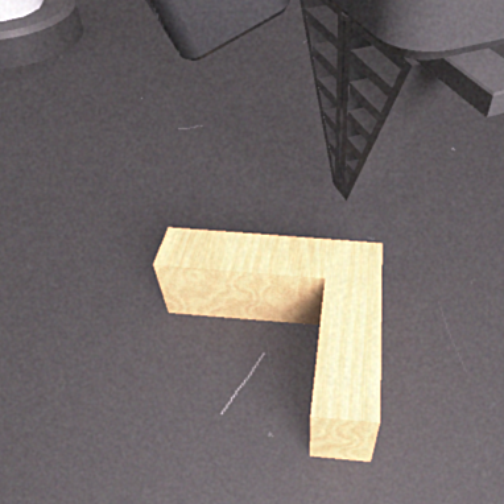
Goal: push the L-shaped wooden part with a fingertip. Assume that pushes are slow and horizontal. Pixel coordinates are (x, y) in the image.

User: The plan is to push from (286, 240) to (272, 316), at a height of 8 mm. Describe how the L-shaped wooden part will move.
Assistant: It slides, and turns counterclockwise by about 20° (seen from above).
